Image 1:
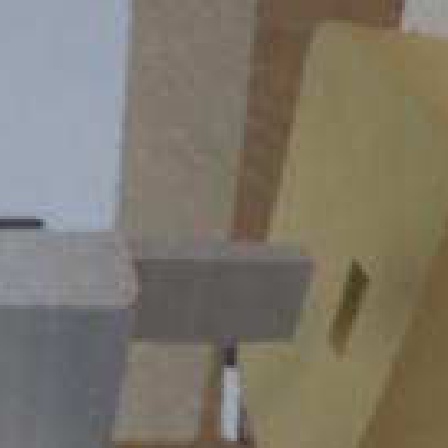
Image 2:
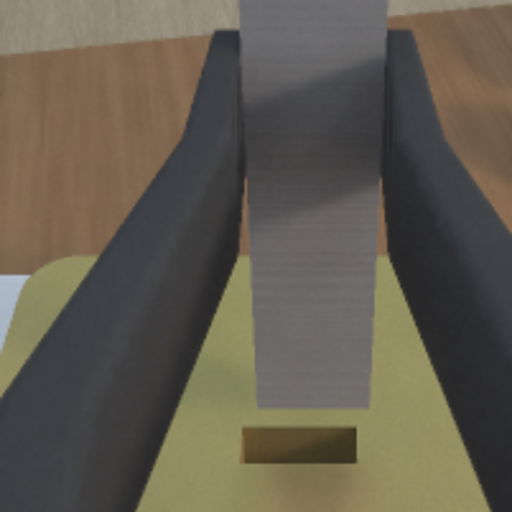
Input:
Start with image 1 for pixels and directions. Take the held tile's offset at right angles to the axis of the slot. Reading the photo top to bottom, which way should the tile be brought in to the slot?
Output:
Toward the bottom
